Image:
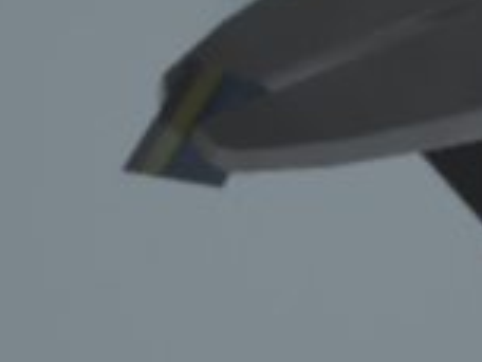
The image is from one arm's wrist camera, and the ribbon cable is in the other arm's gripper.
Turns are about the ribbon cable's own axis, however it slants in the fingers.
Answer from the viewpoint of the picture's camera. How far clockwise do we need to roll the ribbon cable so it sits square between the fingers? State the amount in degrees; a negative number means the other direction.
9
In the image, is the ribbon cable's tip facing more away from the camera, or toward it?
toward
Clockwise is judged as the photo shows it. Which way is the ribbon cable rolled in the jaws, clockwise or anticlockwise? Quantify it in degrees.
9 degrees anticlockwise
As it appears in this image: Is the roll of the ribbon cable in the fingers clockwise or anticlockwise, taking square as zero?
anticlockwise
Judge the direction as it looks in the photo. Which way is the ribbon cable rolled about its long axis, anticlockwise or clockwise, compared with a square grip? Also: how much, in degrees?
9 degrees anticlockwise
